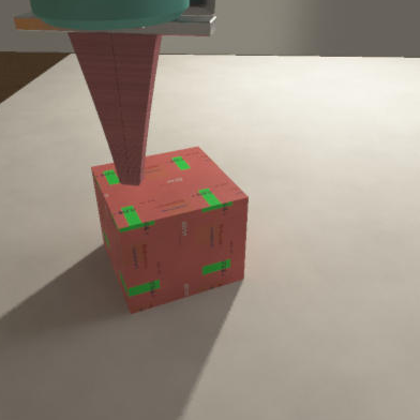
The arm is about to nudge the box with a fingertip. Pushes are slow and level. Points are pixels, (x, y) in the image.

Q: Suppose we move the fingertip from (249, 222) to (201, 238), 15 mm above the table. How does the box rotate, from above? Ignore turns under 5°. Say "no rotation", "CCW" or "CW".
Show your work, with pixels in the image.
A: In the image, it goes mostly left.
The center of mass is at (167, 223). Projected to the push's height, it's at (168, 244).
The push's line passes through the center of mass.
Pushing left, through the center of mass, slides it with almost no turn.
Answer: no rotation
